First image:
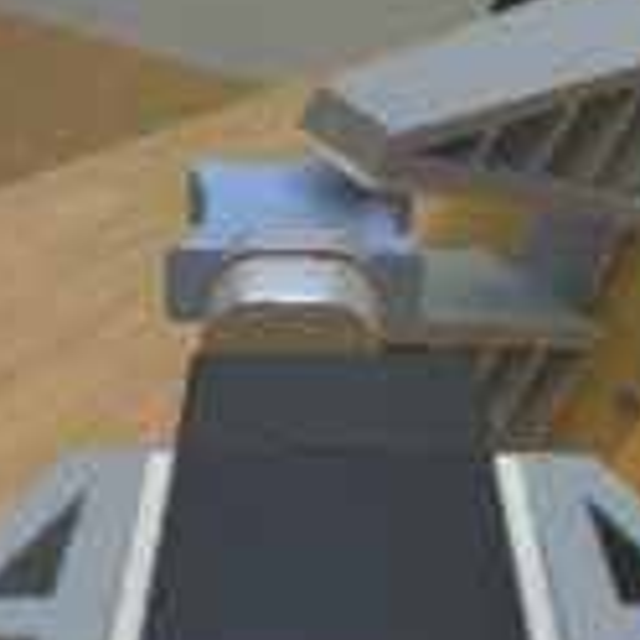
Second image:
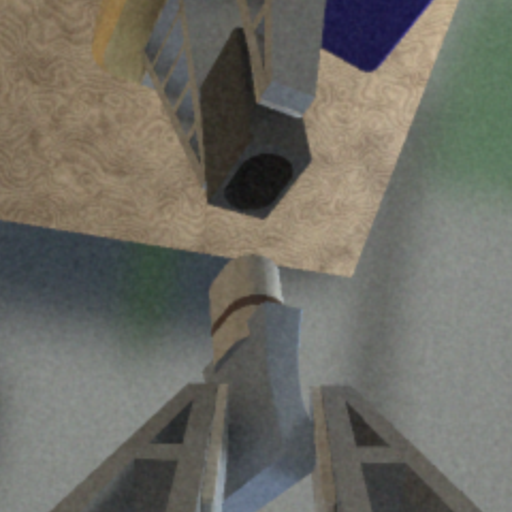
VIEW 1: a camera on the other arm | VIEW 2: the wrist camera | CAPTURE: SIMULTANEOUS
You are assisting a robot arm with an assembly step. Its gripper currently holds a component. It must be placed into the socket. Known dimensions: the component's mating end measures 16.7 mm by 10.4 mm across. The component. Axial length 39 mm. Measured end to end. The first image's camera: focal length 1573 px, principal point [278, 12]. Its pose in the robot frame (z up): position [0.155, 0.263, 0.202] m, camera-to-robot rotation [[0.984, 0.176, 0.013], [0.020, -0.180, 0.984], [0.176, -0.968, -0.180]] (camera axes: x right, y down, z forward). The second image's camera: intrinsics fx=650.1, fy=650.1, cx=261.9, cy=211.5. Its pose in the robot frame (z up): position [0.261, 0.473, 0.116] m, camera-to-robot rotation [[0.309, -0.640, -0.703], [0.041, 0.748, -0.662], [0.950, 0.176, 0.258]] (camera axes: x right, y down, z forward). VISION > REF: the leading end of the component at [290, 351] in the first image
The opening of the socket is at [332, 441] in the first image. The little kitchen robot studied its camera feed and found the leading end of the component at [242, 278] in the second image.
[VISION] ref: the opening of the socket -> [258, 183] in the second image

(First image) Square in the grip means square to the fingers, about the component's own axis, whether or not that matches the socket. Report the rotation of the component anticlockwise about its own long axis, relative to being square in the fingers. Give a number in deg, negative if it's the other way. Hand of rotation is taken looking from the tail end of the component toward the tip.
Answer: -27.7
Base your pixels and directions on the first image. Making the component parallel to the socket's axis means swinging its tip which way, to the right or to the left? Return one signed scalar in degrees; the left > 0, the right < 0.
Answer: -0.4
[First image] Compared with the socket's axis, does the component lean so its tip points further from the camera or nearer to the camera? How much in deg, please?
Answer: 0.1° further
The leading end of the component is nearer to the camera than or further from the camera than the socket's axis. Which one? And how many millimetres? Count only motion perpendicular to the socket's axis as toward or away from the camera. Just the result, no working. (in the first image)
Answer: 4.1 mm further
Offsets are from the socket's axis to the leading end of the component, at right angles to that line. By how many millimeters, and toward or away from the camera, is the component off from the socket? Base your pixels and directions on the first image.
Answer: 4.1 mm away from the camera.
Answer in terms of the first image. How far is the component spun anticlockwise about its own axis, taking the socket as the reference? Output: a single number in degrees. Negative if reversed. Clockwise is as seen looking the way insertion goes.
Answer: 0.7
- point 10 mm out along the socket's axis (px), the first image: [332, 380]
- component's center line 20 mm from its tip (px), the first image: [296, 264]
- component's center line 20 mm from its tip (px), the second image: [252, 373]
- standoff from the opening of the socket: 23.4 mm
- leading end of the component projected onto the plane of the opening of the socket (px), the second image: [233, 189]
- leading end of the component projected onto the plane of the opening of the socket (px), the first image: [283, 488]
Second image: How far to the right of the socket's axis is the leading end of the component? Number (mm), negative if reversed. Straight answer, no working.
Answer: -5.4
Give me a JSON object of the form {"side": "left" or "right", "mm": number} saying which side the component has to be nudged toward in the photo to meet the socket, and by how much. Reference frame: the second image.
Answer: {"side": "right", "mm": 5.4}
